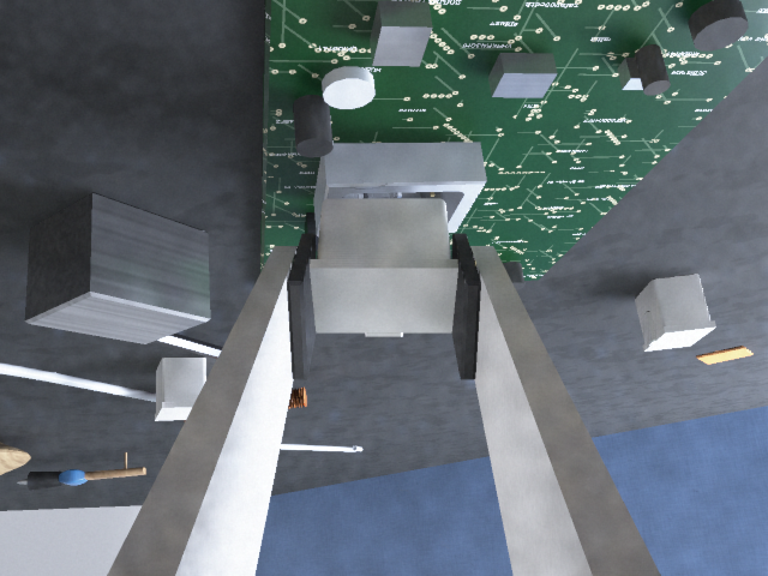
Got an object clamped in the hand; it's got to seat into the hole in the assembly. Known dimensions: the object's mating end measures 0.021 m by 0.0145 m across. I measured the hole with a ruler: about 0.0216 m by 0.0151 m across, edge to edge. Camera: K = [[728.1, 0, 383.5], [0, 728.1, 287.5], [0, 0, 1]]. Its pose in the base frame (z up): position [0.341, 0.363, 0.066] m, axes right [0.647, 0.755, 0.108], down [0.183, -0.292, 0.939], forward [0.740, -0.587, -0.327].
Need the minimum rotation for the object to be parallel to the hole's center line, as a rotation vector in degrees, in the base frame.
[12, 23, 0]

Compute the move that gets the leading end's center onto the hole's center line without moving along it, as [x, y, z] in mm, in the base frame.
[3.3, 0.9, 0.0]

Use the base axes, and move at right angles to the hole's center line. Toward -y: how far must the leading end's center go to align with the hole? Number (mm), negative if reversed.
-0.9

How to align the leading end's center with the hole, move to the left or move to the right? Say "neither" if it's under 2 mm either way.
right

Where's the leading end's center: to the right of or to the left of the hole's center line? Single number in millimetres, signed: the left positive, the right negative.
2.8

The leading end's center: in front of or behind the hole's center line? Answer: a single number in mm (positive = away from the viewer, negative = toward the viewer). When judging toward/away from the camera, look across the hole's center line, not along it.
-2.1

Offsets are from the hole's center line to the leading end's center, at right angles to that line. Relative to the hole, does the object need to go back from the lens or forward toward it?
Back from the lens, 2.1 mm.

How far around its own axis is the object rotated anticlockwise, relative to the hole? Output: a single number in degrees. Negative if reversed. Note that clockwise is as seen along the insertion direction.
8

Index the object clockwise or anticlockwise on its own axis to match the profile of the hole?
clockwise

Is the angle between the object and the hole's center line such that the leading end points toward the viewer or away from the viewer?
away

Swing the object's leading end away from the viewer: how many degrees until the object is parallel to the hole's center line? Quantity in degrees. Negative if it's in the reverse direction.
-26

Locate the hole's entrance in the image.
(397, 212)

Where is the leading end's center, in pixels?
(383, 230)

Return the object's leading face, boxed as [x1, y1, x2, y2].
[321, 197, 446, 260]

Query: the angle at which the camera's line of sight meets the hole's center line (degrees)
65 degrees

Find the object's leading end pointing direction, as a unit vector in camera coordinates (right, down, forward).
[0.00, -0.71, 0.70]

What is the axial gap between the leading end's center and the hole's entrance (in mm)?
4.1 mm

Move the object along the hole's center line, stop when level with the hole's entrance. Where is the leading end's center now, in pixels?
(381, 209)

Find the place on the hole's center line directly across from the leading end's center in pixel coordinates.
(400, 232)
